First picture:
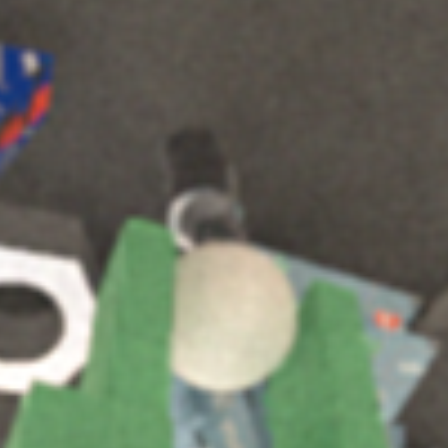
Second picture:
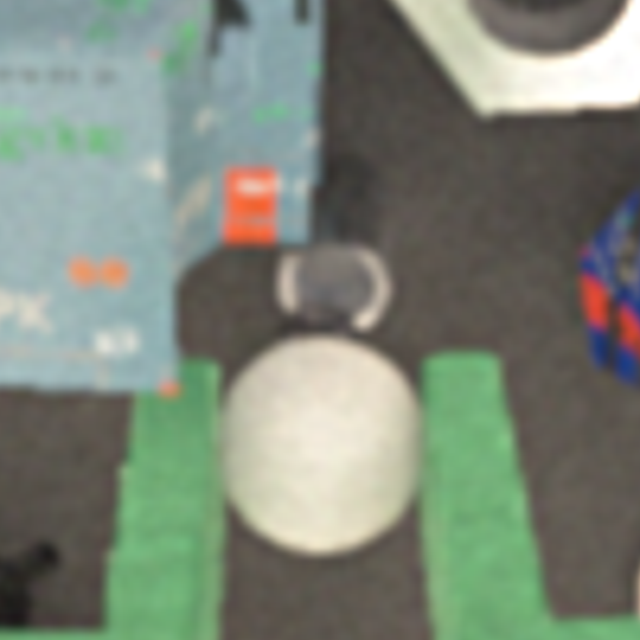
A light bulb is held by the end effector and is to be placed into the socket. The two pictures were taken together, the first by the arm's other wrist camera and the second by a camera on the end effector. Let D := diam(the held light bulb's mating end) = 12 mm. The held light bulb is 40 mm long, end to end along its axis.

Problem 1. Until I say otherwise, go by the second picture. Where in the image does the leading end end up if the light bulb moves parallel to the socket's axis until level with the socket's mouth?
[322, 300]

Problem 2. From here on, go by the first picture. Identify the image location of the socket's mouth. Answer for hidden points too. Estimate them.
[206, 221]

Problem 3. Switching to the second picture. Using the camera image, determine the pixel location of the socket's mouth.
[333, 287]

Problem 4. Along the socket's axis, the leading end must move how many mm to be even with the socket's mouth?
10 mm

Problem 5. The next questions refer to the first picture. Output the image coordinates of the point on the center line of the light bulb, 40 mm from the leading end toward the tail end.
[224, 358]

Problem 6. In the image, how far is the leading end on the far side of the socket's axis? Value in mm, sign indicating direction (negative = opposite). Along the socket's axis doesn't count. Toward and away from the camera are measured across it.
-1

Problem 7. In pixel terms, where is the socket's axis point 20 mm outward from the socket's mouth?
[214, 273]

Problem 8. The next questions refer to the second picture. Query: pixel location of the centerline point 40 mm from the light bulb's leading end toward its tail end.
[322, 505]

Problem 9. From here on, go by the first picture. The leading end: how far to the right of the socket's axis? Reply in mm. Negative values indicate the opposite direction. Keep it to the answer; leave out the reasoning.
+2

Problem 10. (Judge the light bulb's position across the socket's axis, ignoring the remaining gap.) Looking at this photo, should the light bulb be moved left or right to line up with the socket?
It should be moved left.

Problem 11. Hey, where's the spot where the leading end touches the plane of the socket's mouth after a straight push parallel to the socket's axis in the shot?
[217, 214]

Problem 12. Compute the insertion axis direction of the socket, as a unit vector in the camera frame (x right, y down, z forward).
[-0.13, -0.51, 0.85]

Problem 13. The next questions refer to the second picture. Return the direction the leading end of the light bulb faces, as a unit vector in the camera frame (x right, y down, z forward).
[-0.05, -0.50, 0.87]

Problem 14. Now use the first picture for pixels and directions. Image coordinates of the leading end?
[221, 239]

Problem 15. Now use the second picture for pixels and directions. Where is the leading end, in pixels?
[317, 334]

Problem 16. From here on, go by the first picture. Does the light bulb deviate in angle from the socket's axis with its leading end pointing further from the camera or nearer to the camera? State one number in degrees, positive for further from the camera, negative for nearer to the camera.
+2

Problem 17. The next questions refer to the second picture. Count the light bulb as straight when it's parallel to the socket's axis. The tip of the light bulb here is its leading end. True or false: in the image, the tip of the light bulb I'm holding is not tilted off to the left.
False

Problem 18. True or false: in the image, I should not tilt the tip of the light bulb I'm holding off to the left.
True
